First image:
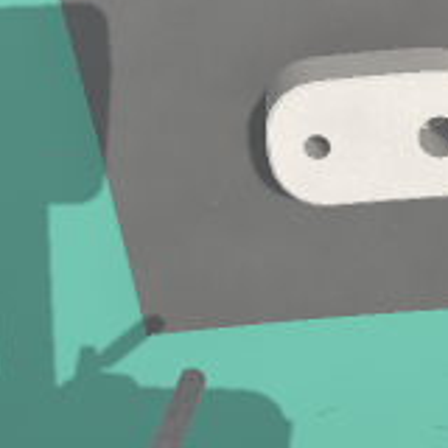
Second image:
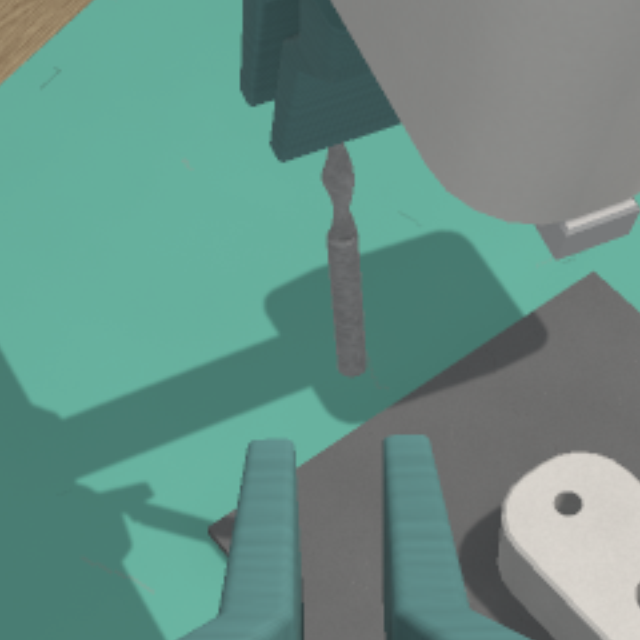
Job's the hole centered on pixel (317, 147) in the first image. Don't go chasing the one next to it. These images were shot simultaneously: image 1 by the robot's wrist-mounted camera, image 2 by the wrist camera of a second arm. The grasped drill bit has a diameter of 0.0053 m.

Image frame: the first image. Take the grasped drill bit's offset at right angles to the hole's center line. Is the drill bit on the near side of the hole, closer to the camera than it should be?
No
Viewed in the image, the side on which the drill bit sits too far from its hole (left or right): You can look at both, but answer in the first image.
Left
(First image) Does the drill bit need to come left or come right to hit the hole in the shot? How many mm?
Right, 24 mm
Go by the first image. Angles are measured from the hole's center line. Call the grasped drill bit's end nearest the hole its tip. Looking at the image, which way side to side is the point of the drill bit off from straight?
Right
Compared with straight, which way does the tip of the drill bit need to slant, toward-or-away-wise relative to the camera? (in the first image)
Toward the camera
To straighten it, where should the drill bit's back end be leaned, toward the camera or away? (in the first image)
It should be leaned away from the camera.
